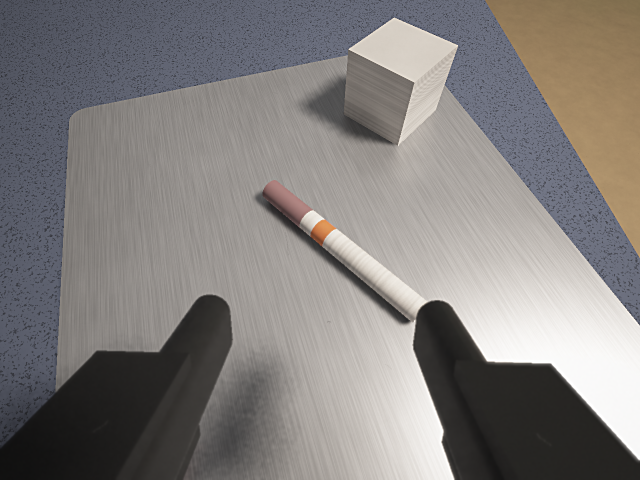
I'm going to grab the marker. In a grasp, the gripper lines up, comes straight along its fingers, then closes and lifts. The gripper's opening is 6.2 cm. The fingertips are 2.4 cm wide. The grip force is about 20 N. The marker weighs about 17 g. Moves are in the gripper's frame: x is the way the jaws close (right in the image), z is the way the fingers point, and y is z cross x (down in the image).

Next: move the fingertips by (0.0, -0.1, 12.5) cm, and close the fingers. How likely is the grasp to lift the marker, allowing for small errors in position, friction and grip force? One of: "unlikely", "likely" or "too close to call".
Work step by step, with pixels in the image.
Open fingertips: (280, 218) and (370, 220)
Their height above the table: 1.9 cm
Way in: clear.
The fingers overlap it by 1.0 cm from their tips.
They meet a corner or a slope.
That's too steep for friction to hold.
Answer: unlikely

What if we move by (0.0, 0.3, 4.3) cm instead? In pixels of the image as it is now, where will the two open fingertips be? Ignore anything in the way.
(256, 276) and (389, 279)

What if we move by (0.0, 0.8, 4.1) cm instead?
(256, 287) and (390, 290)

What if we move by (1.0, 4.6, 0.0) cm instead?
(266, 424) and (426, 429)

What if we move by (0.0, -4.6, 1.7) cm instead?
(236, 180) and (415, 184)

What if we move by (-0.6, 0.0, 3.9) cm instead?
(243, 273) and (380, 276)

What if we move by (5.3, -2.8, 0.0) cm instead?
(395, 249) and (594, 253)

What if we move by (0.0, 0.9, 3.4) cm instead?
(254, 296) and (392, 299)

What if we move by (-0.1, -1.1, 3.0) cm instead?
(247, 259) and (397, 263)
